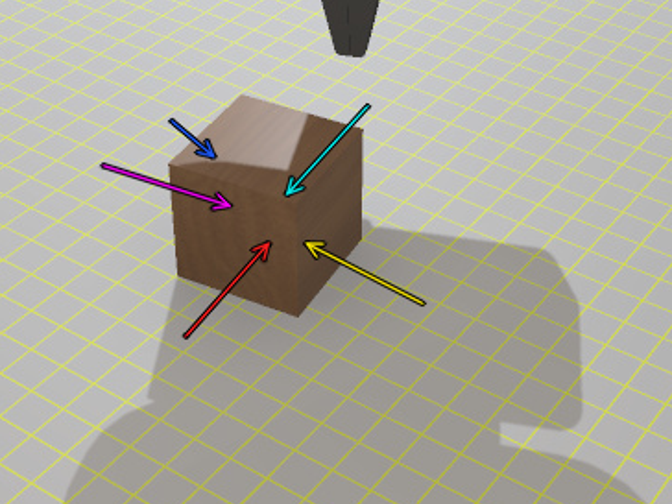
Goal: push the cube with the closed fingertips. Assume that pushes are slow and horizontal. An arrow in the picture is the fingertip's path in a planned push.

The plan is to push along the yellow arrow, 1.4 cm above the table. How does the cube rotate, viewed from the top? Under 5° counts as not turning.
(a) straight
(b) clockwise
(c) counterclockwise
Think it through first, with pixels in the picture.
The push goes from (422, 303) to (307, 243).
In the picture, it goes mostly left.
The center of mass is at (269, 203). Projected to the push's height, it's at (269, 224).
The push's line passes through the center of mass.
Pushing left, through the center of mass, slides it with almost no turn.
Answer: a
